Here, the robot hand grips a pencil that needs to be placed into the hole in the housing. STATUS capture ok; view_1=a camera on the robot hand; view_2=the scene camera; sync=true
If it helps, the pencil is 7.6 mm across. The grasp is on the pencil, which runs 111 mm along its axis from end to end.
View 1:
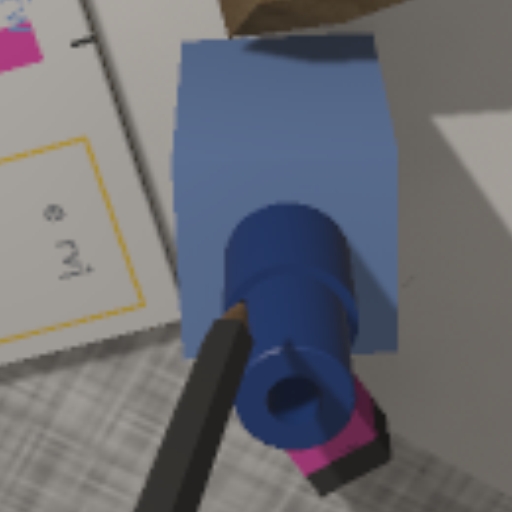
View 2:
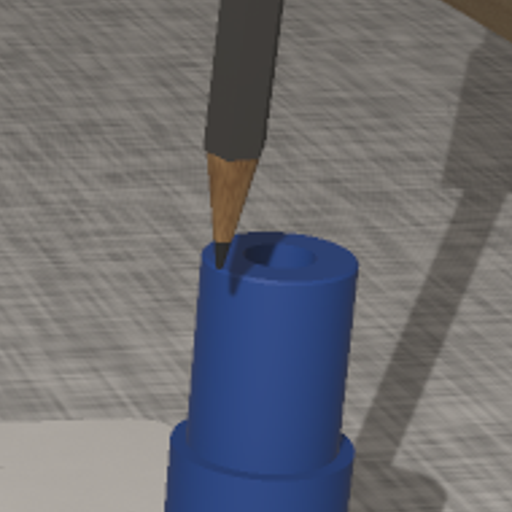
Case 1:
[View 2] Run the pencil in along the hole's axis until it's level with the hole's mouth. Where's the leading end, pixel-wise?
[215, 310]

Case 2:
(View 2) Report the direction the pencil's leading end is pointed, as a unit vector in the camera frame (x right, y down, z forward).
[0.02, 0.84, 0.55]

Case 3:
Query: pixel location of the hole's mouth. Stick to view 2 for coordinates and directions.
[280, 255]

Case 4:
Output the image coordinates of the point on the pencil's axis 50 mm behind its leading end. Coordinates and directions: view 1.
[191, 441]

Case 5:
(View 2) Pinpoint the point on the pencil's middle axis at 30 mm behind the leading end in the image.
[247, 38]

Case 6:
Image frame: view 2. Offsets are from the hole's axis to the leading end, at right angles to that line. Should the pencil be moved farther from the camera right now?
Yes

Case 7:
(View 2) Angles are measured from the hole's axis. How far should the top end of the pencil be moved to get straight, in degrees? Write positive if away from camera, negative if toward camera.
+10°

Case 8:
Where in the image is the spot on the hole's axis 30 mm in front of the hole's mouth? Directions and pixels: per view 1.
[300, 505]

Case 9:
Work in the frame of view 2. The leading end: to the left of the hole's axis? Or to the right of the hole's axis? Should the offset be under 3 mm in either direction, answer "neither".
Left

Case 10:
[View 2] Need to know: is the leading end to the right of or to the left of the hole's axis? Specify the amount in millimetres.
Left, 7.1 mm

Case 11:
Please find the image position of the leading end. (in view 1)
[243, 300]

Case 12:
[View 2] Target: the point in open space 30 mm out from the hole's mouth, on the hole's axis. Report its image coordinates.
[302, 24]

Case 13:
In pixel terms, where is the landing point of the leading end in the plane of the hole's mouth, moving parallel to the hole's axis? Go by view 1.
[243, 284]

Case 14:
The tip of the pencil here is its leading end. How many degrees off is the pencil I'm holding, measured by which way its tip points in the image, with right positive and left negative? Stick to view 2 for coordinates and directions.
-2°

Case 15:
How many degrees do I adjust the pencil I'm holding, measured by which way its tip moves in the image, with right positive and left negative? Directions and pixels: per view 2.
2°

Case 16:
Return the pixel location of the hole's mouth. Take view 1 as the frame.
[294, 400]

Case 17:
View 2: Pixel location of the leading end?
[219, 267]
